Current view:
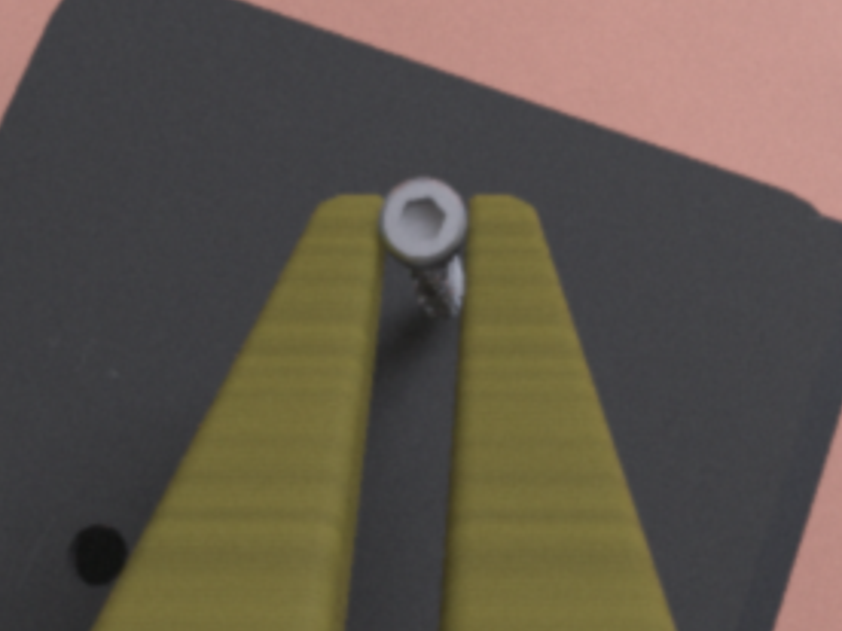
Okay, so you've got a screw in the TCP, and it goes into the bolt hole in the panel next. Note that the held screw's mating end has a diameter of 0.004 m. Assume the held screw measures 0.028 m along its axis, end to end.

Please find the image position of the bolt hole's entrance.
[97, 555]

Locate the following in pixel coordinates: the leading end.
[442, 296]

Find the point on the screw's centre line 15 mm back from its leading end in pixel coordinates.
[432, 259]

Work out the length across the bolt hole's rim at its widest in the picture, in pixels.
64

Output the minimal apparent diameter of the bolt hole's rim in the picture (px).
59

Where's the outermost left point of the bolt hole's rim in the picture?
[67, 555]

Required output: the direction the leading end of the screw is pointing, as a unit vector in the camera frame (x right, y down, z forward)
[-0.01, 0.36, 0.93]

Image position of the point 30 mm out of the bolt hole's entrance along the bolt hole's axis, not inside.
[8, 519]

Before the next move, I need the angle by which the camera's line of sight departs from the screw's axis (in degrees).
11

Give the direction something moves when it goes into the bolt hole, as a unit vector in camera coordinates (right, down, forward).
[-0.01, 0.36, 0.93]

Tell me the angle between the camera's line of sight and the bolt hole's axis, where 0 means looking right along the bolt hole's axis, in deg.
12

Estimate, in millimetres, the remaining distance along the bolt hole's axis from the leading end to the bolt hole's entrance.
Hard to tell when looking along the axis: roughly 0 to 18 mm. A side view would settle it.

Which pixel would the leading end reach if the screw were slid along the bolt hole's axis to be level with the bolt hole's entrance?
[443, 302]

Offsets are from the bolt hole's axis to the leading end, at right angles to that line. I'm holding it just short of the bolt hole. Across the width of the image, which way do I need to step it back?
To the left.

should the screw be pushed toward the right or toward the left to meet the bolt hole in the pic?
toward the left

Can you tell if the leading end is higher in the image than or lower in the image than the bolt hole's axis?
higher

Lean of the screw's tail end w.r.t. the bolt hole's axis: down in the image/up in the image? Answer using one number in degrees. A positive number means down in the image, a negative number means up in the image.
0

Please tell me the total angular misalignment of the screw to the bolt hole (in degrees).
0
